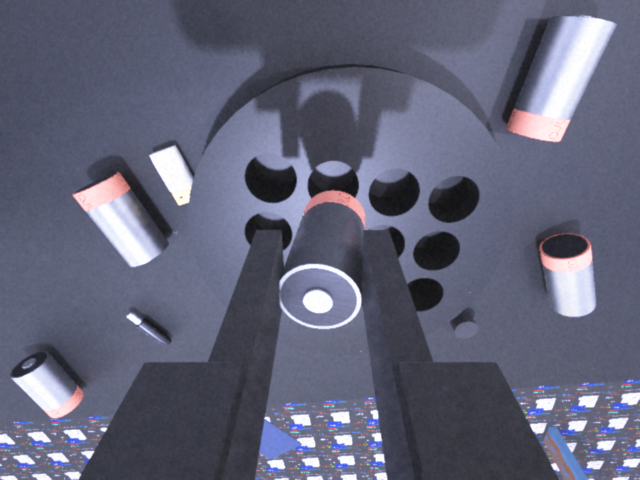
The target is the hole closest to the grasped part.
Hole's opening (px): [333, 186]
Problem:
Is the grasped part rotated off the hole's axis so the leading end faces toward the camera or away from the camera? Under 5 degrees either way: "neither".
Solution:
neither
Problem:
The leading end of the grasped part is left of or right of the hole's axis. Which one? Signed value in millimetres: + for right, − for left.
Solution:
-0.2
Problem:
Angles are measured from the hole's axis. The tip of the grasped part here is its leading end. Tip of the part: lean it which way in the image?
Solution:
Left
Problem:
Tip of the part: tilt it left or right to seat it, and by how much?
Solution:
Left by 7.0°
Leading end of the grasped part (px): [334, 218]
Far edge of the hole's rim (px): [334, 209]
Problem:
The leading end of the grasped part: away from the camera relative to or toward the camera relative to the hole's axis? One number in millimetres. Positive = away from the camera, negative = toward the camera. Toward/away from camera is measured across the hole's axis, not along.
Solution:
0.2
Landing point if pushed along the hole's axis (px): [332, 186]
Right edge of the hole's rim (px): [359, 184]
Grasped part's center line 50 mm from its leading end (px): [318, 299]
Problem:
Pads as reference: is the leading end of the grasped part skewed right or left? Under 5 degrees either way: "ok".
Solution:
Right
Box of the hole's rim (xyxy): [307, 160, 359, 209]
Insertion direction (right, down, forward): [0.00, -0.51, 0.86]
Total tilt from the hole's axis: 7.5 degrees
